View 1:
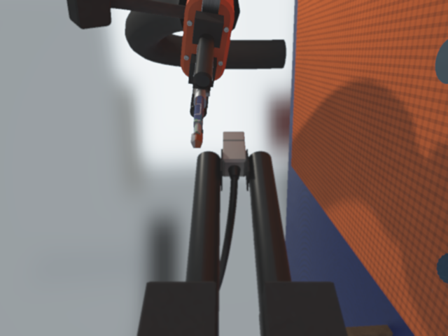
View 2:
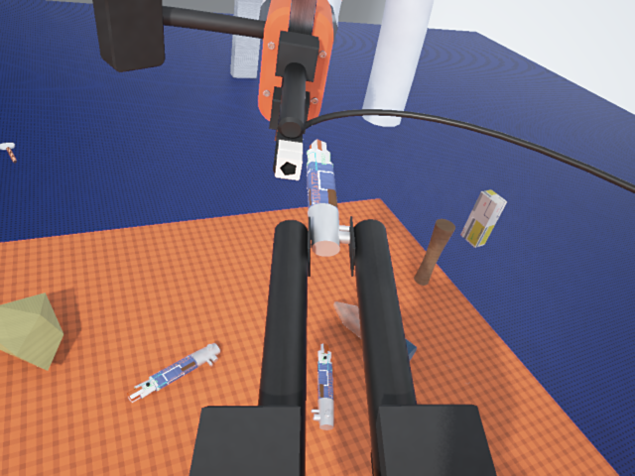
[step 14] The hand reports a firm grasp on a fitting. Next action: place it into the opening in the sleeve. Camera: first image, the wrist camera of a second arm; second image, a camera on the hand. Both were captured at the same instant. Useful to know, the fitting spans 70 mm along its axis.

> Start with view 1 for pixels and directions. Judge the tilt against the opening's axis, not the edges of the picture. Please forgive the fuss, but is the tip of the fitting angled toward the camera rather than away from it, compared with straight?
Yes
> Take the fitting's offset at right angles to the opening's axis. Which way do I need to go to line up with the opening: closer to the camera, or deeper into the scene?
Closer to the camera.
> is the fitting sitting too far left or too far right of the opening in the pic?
too far left
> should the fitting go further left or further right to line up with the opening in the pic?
further right
